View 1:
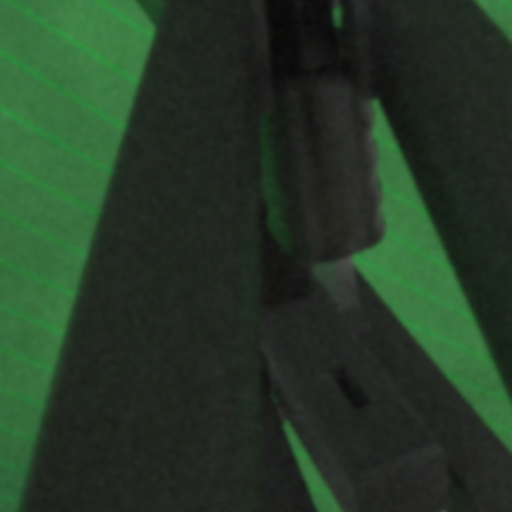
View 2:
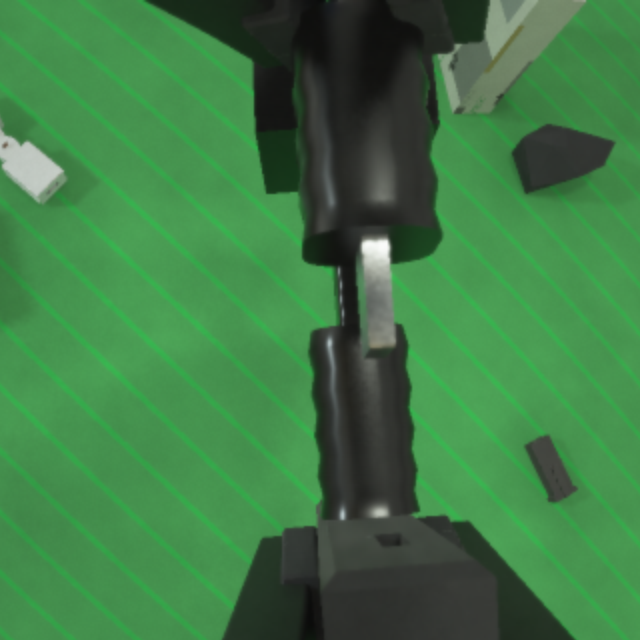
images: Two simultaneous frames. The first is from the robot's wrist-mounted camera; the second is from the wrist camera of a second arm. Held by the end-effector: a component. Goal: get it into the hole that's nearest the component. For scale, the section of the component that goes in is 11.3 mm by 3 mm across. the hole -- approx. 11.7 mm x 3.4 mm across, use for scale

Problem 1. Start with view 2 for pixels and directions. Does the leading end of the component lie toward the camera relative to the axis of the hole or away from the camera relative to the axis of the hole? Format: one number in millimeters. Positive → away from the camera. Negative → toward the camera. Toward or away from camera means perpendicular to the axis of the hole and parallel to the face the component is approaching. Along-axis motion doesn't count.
0.2
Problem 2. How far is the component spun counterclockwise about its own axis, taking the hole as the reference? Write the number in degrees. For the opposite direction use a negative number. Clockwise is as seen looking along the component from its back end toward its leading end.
0
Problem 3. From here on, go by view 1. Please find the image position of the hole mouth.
(349, 385)
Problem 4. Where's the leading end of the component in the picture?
(335, 290)
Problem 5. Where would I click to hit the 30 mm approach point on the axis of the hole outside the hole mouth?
(330, 253)
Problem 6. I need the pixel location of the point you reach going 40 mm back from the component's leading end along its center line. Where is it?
(304, 69)
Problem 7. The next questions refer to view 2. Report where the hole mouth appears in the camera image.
(391, 539)
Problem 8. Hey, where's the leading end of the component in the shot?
(378, 353)
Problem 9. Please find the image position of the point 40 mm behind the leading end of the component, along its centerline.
(356, 54)
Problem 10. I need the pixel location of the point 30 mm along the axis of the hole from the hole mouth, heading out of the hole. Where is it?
(373, 289)
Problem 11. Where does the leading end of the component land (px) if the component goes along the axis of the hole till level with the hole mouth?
(391, 539)
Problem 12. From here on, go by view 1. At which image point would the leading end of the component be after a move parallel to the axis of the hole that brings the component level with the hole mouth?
(349, 385)
